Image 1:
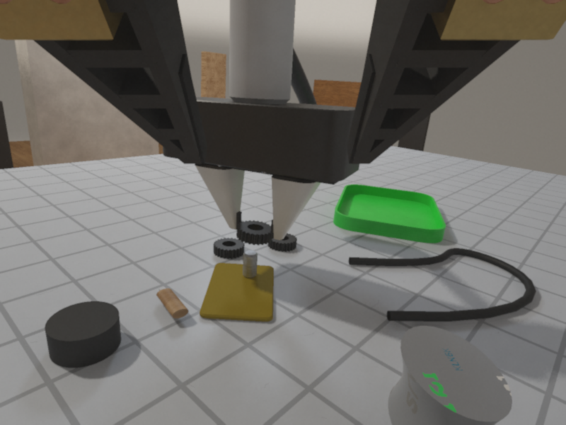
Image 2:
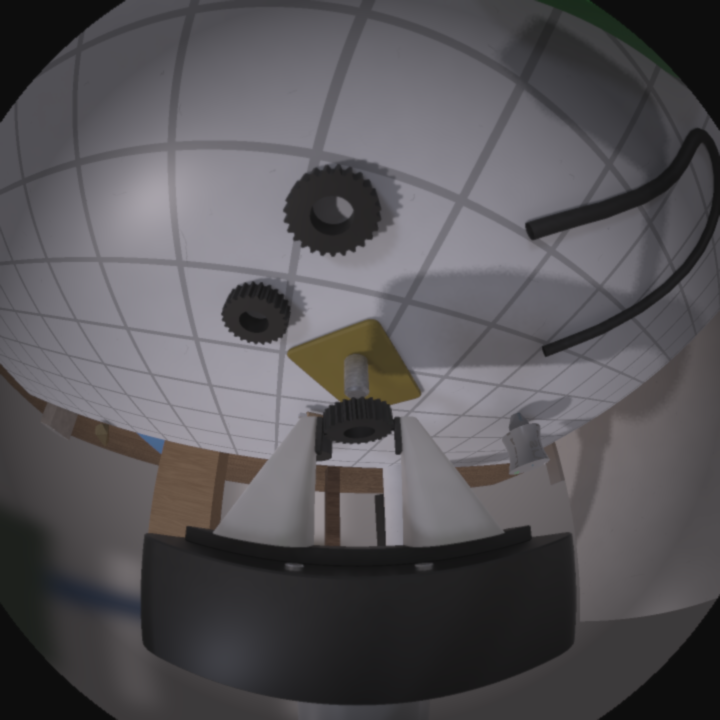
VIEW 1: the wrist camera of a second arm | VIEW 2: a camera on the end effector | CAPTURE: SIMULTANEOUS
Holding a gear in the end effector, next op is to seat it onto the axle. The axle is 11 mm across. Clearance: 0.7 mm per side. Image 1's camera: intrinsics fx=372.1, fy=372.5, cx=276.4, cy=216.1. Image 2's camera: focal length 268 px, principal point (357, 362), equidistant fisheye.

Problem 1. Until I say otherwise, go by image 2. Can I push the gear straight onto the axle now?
No. Tilt the gear's tail end 4 deg to the left, pivoting on its leading end. Move the gear 0.46 cm away from the viewer. Then guide it straight on.
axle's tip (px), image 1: (250, 252)
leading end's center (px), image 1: (254, 237)
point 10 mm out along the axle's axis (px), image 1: (251, 240)
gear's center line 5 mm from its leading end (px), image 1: (255, 231)
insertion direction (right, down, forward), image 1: [-0.07, 0.94, 0.34]
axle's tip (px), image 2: (356, 394)
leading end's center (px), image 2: (357, 413)
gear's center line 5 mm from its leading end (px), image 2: (358, 424)
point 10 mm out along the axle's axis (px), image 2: (357, 415)
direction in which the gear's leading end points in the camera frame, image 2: [-0.09, -0.80, 0.59]
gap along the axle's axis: 1.11 cm
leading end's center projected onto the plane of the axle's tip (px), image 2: (356, 389)
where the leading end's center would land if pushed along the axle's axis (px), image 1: (253, 250)
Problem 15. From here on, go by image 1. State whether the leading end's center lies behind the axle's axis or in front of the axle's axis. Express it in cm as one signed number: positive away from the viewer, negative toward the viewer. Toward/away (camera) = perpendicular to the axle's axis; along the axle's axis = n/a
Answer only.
0.41
